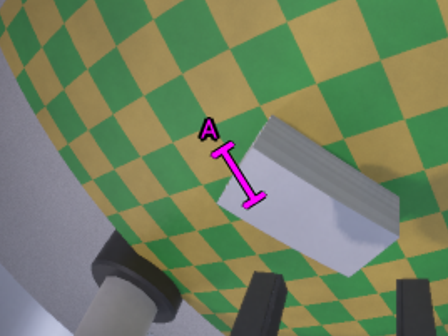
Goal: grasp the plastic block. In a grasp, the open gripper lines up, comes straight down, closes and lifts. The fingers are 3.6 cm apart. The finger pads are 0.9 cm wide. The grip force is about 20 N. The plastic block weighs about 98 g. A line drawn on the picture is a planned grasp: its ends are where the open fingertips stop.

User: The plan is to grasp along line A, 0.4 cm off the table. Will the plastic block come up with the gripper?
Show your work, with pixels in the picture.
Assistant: Open fingertips: (222, 149) and (254, 200)
Way in: clear.
The fingers overlap it by 2.6 cm from their tips.
They only catch its edge, so the first finger pushes it aside.
Answer: No.
